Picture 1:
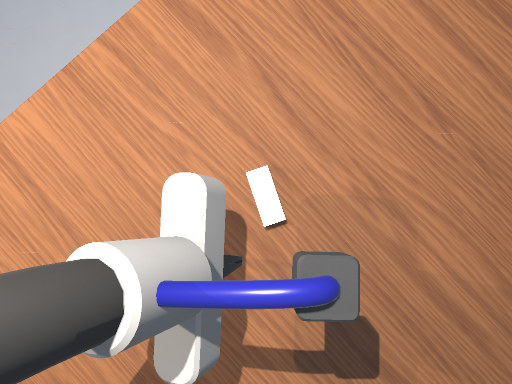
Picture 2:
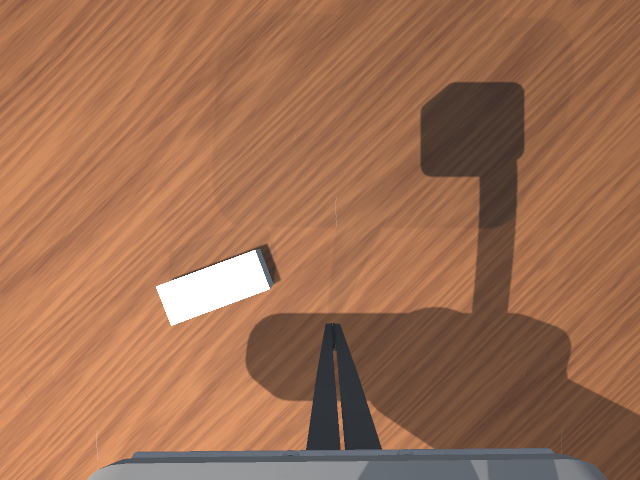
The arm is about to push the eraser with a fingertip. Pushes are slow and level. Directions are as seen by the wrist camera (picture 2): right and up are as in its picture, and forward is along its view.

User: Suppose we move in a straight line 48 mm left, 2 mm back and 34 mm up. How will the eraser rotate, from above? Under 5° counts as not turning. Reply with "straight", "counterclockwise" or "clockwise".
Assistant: counterclockwise

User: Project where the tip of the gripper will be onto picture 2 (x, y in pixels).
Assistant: (248, 267)

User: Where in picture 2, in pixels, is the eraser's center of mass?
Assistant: (217, 285)
